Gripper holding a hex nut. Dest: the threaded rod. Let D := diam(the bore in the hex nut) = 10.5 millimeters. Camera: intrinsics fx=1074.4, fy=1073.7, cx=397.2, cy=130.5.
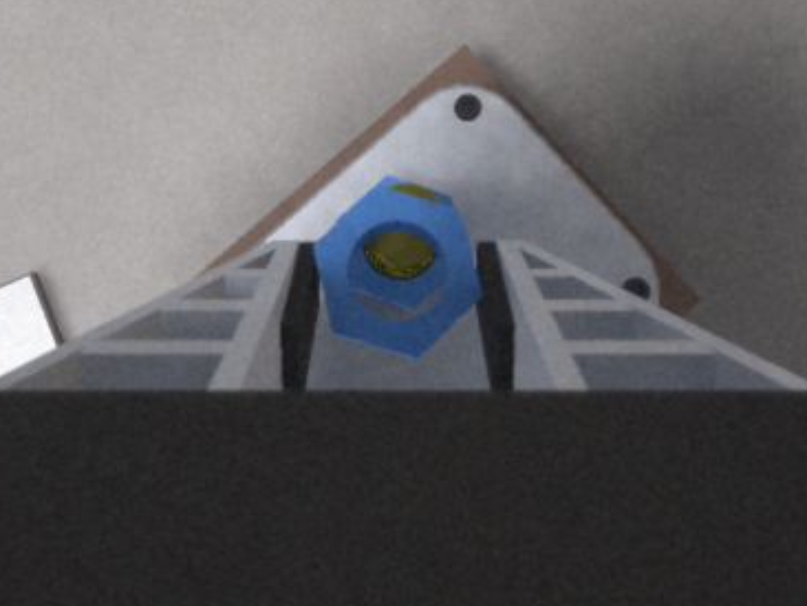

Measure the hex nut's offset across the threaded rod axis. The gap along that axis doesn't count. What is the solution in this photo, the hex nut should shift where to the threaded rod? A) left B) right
B
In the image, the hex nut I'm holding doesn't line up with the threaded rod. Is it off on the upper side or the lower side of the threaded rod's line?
lower
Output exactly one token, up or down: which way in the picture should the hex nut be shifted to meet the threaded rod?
up
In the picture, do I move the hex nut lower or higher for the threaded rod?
Move it higher in the picture.
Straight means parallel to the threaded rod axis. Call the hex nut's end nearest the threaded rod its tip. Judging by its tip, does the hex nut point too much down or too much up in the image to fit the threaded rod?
down
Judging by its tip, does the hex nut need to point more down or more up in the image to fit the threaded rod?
up
